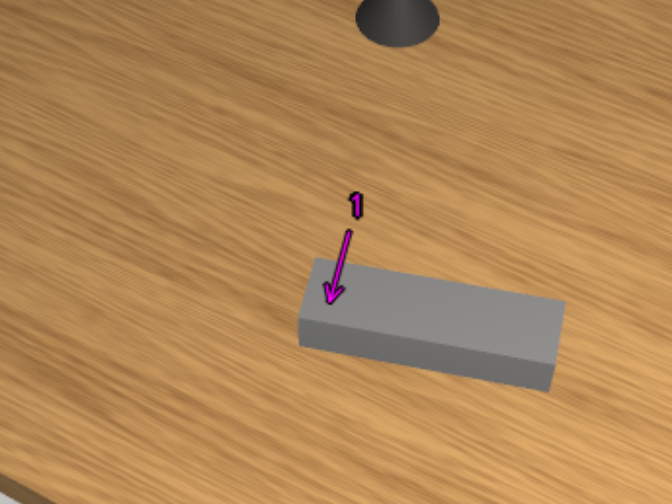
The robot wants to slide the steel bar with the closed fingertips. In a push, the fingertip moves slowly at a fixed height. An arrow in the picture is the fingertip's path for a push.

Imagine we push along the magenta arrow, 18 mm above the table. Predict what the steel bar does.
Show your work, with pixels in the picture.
The push goes from (349, 231) to (329, 301).
In the picture, it goes mostly down.
The center of mass is at (430, 323). Projected to the push's height, it's at (431, 317).
The push's line passes left of the center of mass.
Pushing down, left of the center of mass, turns it counterclockwise.
Answer: It slides, and turns counterclockwise by about 20° (seen from above).
